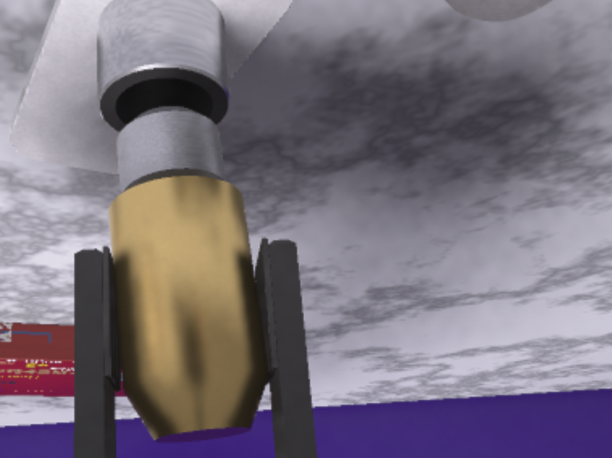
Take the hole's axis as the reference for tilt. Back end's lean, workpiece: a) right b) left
a

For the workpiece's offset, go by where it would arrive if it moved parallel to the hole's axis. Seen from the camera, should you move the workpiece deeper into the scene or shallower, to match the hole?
Deeper
